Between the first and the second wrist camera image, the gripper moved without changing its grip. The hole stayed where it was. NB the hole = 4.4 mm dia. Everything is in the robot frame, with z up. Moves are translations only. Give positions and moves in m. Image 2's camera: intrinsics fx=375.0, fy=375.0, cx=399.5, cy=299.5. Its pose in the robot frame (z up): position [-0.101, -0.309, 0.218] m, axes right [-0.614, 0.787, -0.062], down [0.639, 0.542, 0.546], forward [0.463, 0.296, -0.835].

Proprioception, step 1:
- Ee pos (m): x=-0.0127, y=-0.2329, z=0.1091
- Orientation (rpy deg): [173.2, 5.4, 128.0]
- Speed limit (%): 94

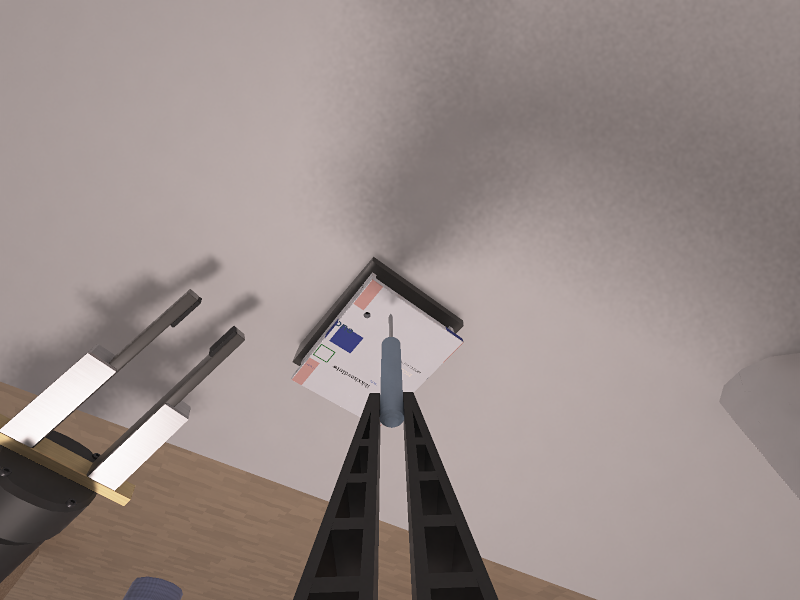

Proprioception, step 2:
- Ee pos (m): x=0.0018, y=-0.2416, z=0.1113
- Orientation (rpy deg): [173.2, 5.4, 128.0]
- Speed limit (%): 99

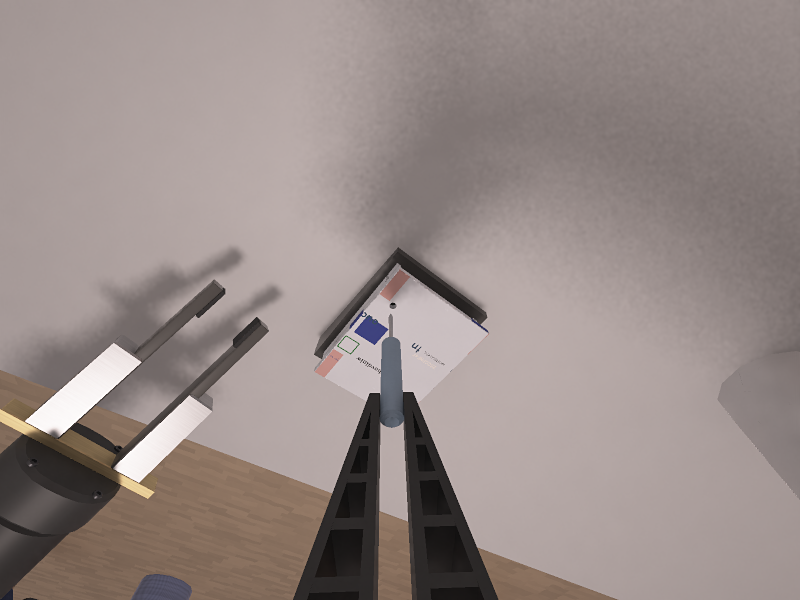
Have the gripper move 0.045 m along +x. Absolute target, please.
x=0.0468, y=-0.2416, z=0.1113
